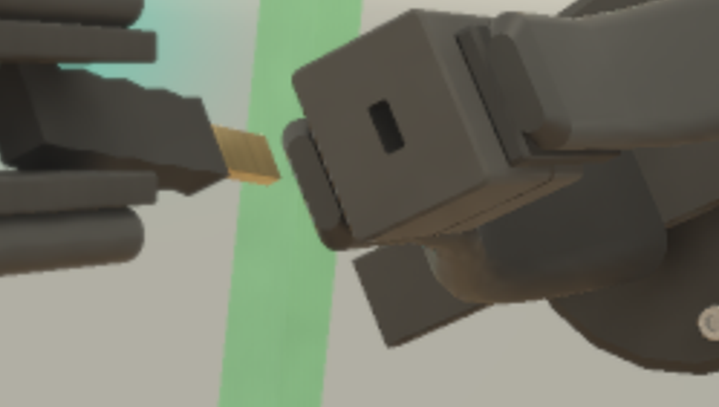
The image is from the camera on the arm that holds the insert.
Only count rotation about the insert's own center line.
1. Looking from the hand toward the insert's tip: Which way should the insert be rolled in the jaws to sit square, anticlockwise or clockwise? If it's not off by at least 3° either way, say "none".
Clockwise
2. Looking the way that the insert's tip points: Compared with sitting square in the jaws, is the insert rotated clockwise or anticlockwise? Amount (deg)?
25.2° anticlockwise
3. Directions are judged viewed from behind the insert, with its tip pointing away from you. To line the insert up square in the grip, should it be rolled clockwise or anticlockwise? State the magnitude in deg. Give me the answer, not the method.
25.2° clockwise
